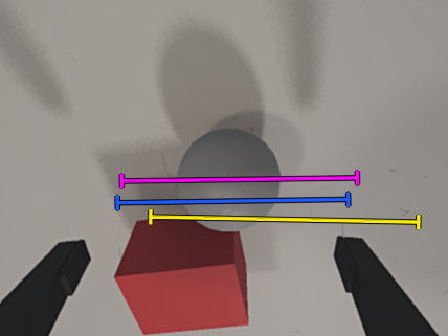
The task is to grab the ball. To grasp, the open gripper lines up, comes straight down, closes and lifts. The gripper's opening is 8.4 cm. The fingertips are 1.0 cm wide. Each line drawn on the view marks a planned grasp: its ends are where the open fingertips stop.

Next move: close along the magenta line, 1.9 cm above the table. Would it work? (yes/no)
yes
